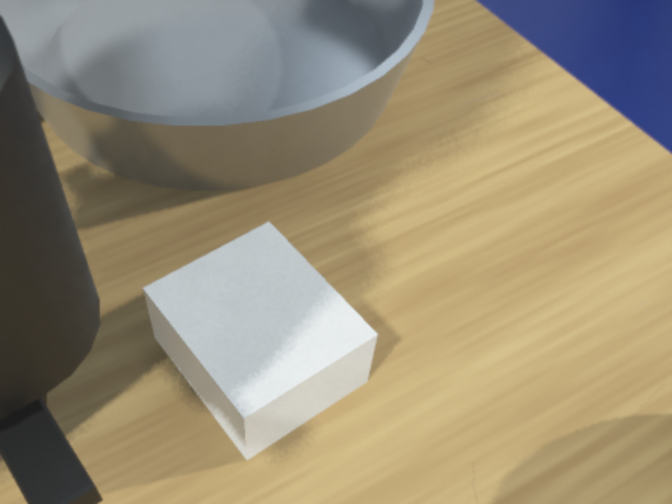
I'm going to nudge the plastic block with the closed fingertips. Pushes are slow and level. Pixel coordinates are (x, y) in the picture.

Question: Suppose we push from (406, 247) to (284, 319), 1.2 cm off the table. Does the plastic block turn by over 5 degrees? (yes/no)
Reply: no
